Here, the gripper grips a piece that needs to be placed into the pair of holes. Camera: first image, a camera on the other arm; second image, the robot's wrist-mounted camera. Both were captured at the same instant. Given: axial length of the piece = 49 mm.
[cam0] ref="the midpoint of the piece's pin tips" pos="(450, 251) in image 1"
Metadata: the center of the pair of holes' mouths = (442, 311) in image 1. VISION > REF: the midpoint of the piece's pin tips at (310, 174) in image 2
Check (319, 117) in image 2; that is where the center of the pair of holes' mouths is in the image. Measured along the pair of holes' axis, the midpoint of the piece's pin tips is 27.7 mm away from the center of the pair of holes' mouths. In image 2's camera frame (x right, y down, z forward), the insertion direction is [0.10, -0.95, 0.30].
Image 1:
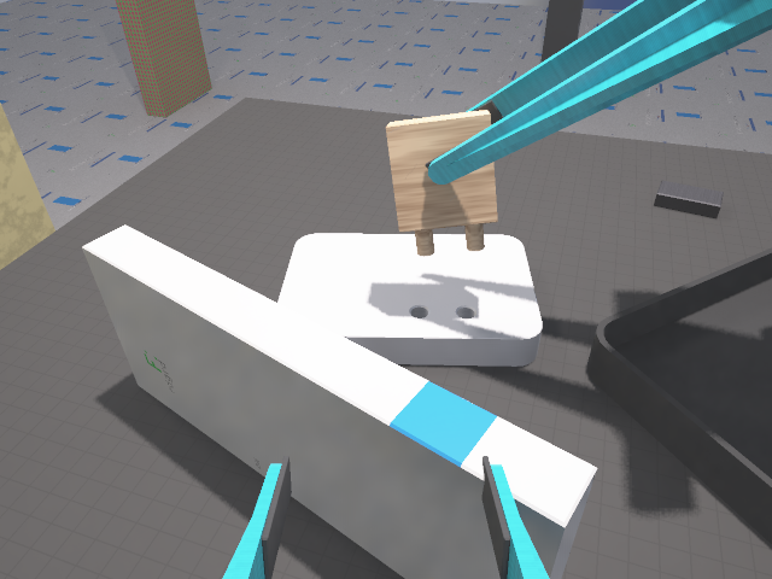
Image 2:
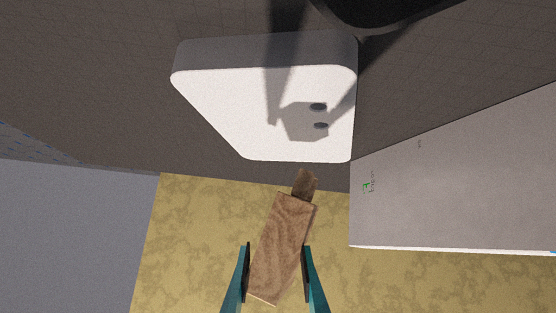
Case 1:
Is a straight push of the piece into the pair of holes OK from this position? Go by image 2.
No. Tilt the piece's tail end 16° right and 9° towards the camera, pivoting on its leading end. Shift the piece 2.7 mm right and 1.8 mm away from the camera. Then slide it straight in.
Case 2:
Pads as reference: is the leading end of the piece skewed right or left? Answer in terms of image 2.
Right
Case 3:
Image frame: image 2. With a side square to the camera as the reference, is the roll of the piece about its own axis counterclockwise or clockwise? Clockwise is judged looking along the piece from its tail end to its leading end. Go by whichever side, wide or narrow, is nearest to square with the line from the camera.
Counterclockwise
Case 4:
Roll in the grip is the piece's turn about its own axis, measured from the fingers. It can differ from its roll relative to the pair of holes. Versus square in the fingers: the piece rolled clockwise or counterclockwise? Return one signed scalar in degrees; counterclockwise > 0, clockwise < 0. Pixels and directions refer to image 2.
13
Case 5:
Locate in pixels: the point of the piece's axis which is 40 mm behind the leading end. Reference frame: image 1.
(440, 144)
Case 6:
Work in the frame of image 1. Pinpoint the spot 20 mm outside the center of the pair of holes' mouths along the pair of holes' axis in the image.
(444, 271)
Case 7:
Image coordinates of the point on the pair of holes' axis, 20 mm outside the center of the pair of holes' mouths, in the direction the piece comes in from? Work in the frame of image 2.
(317, 158)
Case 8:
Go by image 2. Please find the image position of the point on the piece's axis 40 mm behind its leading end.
(277, 265)
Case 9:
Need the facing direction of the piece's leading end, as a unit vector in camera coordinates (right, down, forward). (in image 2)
[0.35, -0.93, 0.10]
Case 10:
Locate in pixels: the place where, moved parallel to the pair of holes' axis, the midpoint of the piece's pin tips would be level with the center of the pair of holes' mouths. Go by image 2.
(314, 115)
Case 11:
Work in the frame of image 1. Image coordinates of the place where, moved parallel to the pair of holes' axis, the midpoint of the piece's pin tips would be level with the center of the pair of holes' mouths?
(447, 308)
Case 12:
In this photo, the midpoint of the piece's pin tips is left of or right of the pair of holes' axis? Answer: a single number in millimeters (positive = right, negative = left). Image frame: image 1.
1.9
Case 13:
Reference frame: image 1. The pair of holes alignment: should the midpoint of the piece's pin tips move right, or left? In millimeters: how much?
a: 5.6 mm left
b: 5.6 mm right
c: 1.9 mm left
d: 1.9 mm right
c
